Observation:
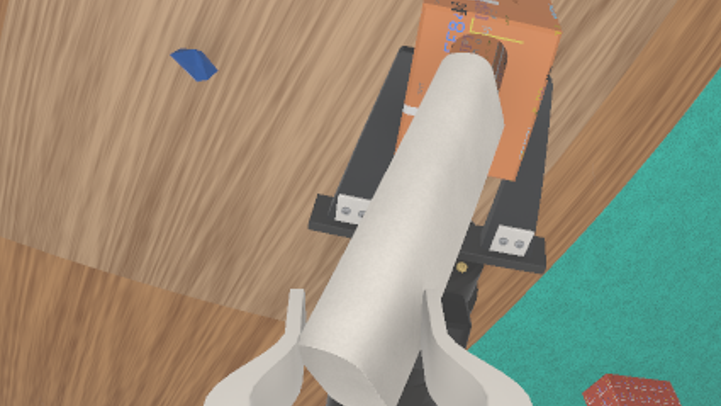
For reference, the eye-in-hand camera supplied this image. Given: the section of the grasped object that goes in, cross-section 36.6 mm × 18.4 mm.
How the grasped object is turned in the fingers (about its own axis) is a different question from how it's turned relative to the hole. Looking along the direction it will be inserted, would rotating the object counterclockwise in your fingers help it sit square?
No
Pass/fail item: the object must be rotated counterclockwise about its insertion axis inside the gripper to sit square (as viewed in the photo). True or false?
False
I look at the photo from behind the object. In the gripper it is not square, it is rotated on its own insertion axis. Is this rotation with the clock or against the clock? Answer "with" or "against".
against
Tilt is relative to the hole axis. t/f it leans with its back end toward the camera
false
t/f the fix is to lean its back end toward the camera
true
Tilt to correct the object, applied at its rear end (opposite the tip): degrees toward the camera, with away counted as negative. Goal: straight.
12°
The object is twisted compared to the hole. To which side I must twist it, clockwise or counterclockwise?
Clockwise
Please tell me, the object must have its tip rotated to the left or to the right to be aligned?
To the left.
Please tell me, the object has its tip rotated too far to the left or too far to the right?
Too far to the right.
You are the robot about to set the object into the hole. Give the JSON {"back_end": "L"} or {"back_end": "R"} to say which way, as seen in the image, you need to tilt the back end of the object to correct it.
{"back_end": "R"}
